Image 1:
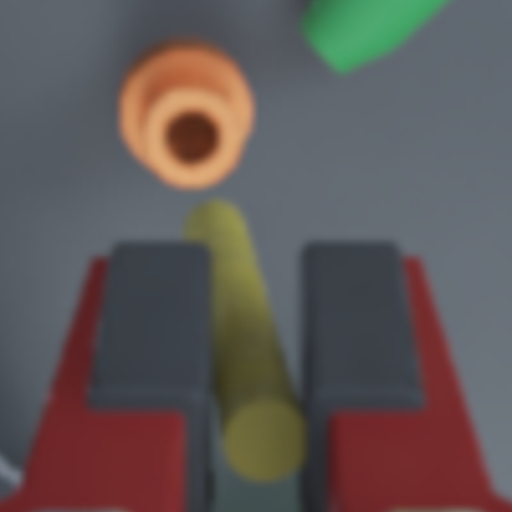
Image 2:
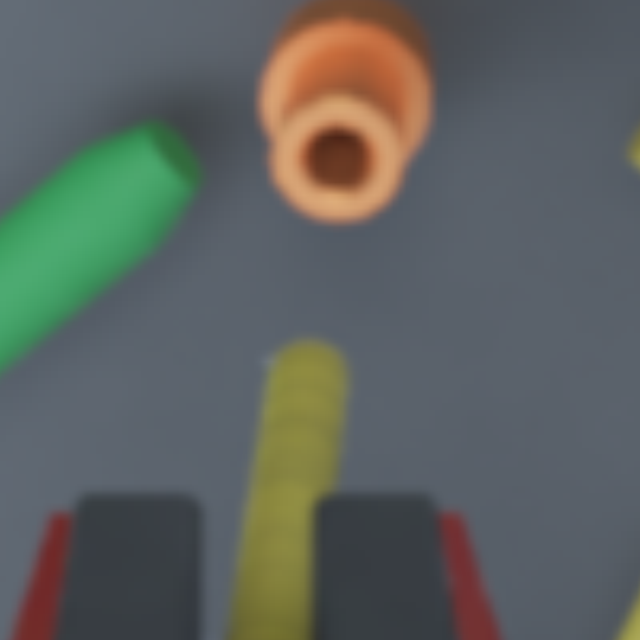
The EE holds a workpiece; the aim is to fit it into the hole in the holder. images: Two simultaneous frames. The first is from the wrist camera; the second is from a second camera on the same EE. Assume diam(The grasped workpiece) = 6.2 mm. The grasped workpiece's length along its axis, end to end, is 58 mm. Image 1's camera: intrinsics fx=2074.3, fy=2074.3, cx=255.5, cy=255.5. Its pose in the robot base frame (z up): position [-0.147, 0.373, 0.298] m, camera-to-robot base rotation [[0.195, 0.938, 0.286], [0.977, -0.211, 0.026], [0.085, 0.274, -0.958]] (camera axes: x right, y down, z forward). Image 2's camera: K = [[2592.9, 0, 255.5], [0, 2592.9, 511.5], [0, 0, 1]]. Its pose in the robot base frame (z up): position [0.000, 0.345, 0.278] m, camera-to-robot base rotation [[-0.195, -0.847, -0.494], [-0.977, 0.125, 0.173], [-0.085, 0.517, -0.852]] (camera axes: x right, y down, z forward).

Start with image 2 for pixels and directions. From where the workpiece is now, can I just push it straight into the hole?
Yes. It's lined up and straight, so push it straight in.
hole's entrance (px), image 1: [192, 138]
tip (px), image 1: [213, 230]
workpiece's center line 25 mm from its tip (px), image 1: [232, 306]
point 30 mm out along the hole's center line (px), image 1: [208, 202]
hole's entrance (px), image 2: [337, 162]
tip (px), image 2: [309, 376]
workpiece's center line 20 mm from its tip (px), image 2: [290, 510]
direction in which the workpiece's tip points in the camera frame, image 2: [0.08, -0.52, 0.85]
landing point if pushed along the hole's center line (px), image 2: [339, 162]
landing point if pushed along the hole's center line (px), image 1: [191, 138]
